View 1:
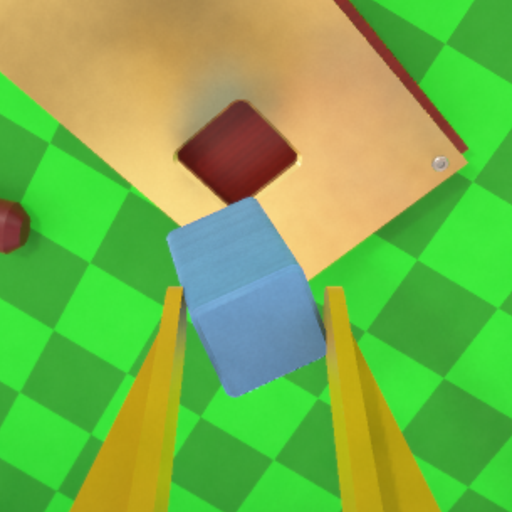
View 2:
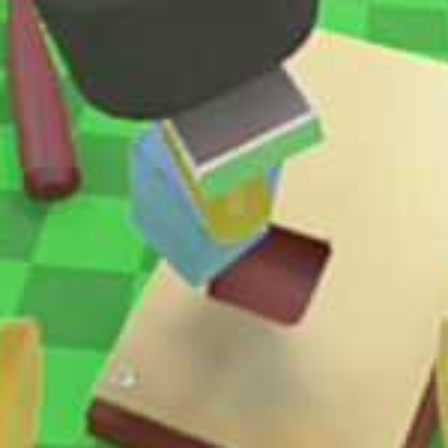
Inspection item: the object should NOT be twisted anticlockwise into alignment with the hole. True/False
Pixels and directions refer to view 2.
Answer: False

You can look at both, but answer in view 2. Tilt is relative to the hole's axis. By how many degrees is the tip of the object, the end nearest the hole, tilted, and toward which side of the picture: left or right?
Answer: 10° to the left

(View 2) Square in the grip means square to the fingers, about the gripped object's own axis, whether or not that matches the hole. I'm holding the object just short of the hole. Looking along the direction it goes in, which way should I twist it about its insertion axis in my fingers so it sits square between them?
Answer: Clockwise

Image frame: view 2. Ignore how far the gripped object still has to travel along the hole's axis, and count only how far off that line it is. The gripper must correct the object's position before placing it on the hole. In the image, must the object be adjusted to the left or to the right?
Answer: To the right

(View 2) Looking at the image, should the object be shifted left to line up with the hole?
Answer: No

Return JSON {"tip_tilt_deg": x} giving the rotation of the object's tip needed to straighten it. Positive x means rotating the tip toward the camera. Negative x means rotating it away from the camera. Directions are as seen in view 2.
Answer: {"tip_tilt_deg": 8}

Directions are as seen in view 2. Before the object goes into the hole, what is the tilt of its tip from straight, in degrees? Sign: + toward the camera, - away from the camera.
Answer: -8°
